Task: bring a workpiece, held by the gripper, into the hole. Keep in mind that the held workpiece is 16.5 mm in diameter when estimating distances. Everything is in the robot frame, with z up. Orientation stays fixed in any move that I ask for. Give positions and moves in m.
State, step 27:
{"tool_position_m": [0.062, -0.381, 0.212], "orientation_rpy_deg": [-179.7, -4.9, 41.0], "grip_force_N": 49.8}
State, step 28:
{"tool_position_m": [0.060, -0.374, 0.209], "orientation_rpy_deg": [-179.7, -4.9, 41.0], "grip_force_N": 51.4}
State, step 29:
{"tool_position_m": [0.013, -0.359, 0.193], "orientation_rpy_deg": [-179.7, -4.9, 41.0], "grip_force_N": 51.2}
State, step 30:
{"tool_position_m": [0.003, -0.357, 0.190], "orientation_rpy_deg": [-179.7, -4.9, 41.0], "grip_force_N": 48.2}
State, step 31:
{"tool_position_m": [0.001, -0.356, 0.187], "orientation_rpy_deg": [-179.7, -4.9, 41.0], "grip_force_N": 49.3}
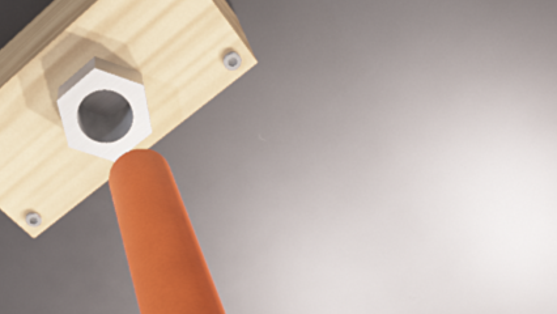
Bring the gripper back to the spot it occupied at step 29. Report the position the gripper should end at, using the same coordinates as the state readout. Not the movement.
[0.013, -0.359, 0.193]

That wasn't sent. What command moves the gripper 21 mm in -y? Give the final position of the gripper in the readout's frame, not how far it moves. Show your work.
Now at [0.001, -0.356, 0.187]
Move by [0.000, -0.021, 0.000]
x: 0.001 + 0.000 = 0.001
y: -0.356 - 0.021 = -0.377
z: 0.187 + 0.000 = 0.187
Final answer: [0.001, -0.377, 0.187]
